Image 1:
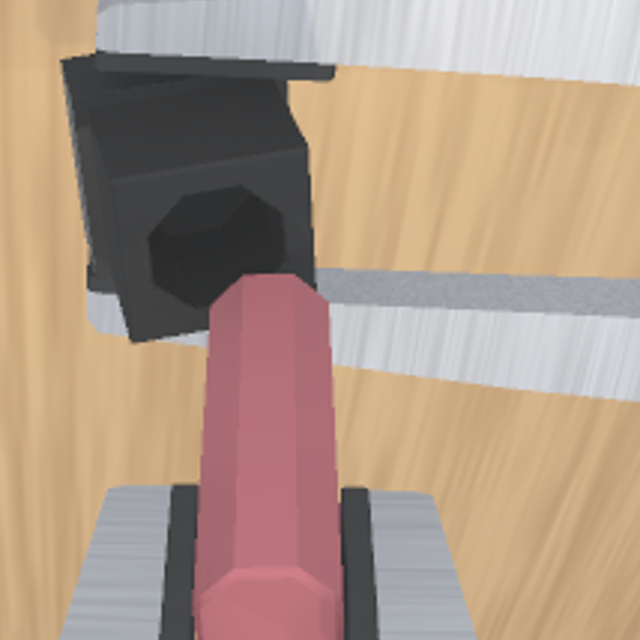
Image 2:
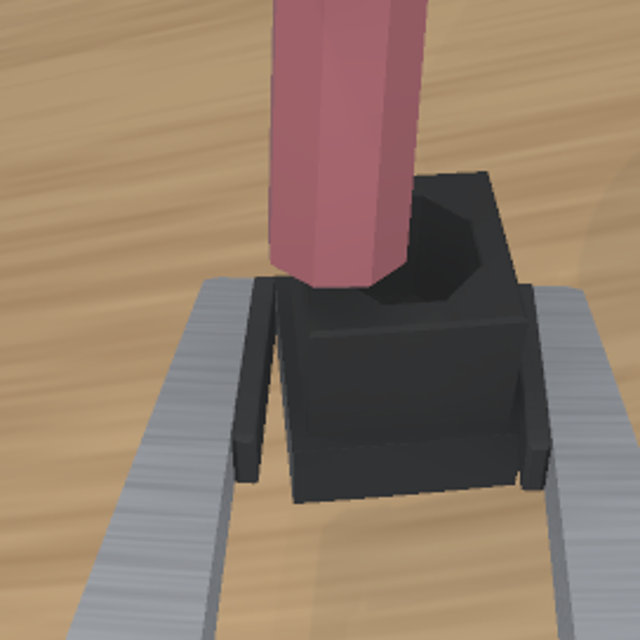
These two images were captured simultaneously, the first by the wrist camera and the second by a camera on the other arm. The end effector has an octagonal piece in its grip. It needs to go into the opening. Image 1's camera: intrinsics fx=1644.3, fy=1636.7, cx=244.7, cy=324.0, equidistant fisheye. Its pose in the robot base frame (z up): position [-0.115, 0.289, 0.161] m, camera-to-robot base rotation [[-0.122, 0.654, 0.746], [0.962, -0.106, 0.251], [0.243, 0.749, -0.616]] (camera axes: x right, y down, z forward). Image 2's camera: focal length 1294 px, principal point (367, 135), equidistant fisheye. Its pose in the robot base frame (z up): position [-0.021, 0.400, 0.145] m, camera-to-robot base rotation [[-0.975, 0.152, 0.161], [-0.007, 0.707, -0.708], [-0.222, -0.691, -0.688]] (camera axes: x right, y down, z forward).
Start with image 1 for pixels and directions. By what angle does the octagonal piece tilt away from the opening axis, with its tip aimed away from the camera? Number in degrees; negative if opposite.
6
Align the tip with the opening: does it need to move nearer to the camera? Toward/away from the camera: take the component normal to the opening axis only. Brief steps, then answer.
Image 1: tip at (270, 320), opening at (218, 249)
Image 2: tip at (335, 253), opening at (404, 246)
Let g be the gap along the axis, d the offset away from image 1's camera, and s the offset to the right in image 1
s ≈ 2.1 mm
In image 1 it looks 8.1 mm out along the axis: 0.56 g + 0.83 d - 0.01 s = 8.1
In image 2 it looks -1.1 mm out along the axis: 0.69 g - 0.31 d - 0.66 s = -1.1
Solving: g = 3.7 mm, d = 7.3 mm
Answer: Yes
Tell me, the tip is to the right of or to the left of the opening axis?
Right
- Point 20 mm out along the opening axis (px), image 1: (265, 372)
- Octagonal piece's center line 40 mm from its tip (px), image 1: (268, 608)
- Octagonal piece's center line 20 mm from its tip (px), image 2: (347, 35)
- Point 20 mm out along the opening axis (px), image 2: (419, 70)
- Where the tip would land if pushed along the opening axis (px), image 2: (334, 283)
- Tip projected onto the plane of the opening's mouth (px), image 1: (261, 299)
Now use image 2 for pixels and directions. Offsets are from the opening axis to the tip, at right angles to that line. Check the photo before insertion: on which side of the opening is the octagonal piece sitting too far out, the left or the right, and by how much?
The left, 5.8 mm
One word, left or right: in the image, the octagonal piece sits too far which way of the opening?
left
